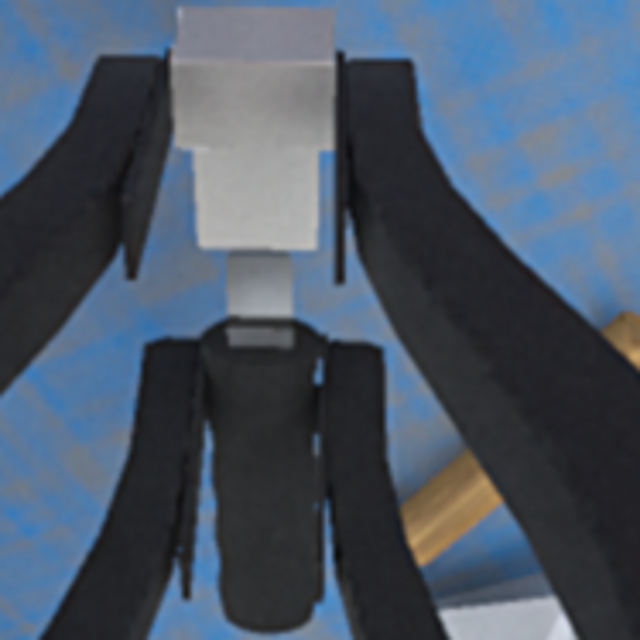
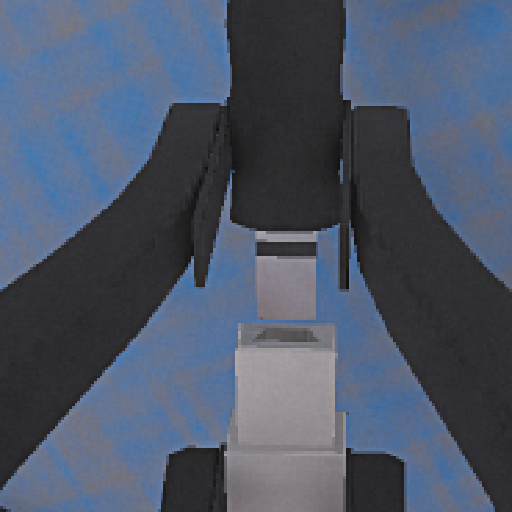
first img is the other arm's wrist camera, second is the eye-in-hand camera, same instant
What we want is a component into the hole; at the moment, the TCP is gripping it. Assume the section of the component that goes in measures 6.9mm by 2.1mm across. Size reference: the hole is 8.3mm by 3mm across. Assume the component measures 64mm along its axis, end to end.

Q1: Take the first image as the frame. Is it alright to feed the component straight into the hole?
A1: Yes. It's lined up and straight, so guide it straight in.
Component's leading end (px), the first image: [259, 250]
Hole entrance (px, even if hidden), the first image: [259, 230]
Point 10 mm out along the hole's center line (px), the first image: [260, 301]
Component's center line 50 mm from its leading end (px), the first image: [266, 547]
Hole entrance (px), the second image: [286, 335]
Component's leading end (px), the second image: [286, 315]
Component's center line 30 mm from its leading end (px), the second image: [286, 75]
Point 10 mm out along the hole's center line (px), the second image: [286, 261]
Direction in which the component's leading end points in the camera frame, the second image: [0.00, 0.92, 0.38]
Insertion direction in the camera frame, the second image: [0.00, 0.92, 0.38]
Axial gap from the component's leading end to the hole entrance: 2.7 mm
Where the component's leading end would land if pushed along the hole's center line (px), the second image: [286, 335]
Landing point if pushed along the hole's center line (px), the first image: [259, 230]
